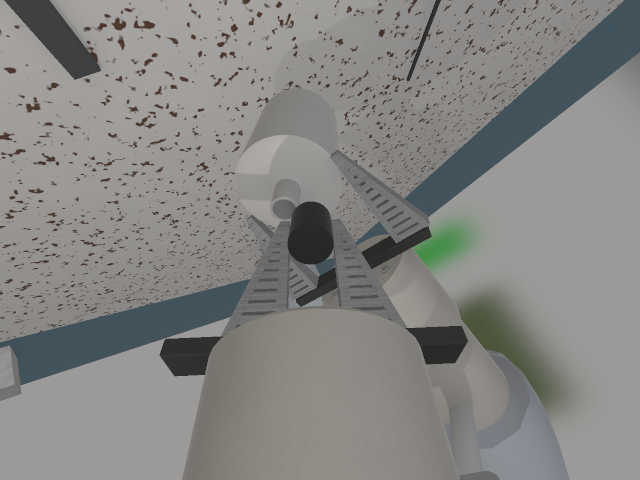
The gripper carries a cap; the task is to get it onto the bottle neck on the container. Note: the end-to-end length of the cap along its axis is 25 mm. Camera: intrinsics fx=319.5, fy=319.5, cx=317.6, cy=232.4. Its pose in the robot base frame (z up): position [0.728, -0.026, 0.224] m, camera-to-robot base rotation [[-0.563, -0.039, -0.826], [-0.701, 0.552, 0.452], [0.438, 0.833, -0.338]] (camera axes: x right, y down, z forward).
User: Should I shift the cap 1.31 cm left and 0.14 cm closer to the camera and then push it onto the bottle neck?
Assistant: Not yet. Swing the cap's back end 12° farther from the camera, pivoting on its leading end. Then make that move, and push it straight on.
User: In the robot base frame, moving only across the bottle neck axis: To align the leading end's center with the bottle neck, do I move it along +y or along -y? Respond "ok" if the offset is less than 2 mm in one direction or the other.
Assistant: +y
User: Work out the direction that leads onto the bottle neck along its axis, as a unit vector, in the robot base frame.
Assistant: [-0.63, 0.00, -0.77]
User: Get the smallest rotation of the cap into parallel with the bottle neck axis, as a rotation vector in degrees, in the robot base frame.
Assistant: [-7, -7, 6]
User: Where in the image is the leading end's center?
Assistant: [311, 219]
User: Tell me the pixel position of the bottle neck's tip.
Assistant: [284, 209]
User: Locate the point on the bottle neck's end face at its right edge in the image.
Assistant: [298, 211]
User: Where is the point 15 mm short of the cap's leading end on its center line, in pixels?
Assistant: [310, 233]
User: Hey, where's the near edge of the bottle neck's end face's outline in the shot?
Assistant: [285, 197]
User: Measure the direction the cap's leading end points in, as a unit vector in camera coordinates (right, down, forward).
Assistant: [-0.01, -0.45, 0.89]
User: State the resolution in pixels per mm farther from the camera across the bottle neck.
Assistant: 1.7
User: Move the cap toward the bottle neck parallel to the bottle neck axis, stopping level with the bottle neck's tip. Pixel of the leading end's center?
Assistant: [311, 215]
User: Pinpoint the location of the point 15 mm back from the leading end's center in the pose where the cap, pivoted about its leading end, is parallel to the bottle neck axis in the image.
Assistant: [310, 239]
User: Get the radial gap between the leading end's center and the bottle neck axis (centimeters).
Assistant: 1.32
